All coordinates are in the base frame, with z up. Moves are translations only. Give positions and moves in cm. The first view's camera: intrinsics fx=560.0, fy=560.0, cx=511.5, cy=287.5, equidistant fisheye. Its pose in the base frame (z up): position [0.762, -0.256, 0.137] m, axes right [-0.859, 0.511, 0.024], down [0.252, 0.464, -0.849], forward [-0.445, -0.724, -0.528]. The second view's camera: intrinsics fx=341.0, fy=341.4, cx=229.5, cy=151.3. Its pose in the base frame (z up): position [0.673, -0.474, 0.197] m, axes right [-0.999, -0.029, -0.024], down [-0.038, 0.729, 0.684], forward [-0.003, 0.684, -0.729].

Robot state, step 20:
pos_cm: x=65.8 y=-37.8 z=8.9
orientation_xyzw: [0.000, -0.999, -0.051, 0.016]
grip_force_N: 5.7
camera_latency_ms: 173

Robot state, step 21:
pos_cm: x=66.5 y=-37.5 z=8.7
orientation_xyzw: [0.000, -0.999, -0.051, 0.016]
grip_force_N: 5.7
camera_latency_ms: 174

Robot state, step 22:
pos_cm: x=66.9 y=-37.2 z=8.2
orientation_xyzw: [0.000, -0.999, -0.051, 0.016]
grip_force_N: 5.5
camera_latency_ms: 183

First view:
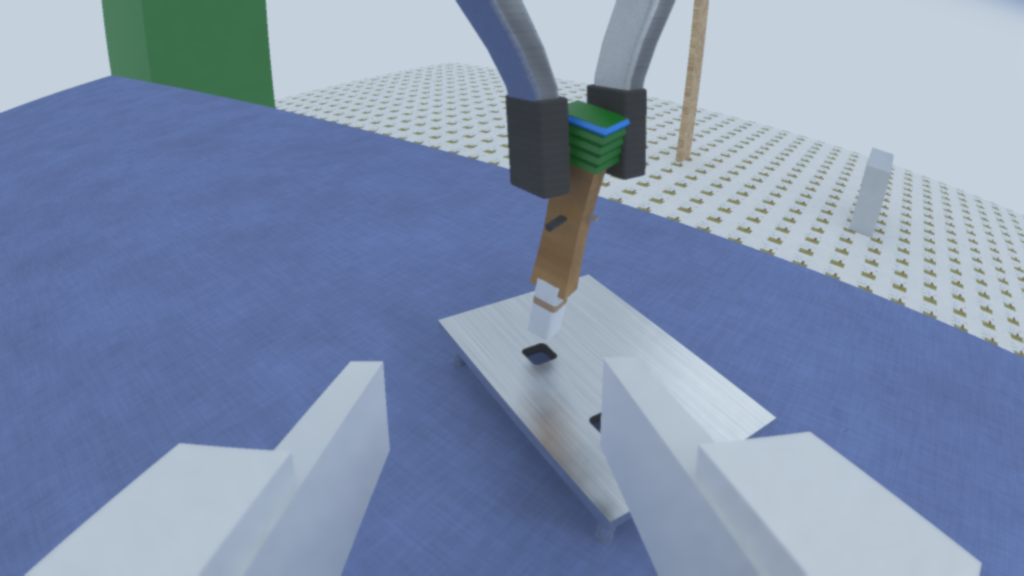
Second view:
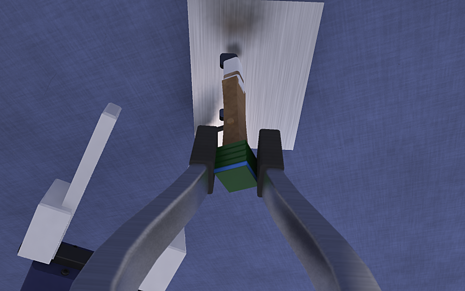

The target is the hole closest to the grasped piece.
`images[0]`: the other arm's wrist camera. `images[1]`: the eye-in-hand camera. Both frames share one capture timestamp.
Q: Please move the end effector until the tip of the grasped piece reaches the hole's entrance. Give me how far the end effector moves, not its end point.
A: x=0.3 y=0.2 z=-0.8
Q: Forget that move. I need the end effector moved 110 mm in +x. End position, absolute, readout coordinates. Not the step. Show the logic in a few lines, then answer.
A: Now at x=66.9 y=-37.2 z=8.2
Move by x=11.0 y=0.0 z=0.0
x: 66.9 + 11.0 = 77.9
y: -37.2 + 0.0 = -37.2
z: 8.2 + 0.0 = 8.2
So: x=77.9 y=-37.2 z=8.2
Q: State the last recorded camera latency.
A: 183 ms
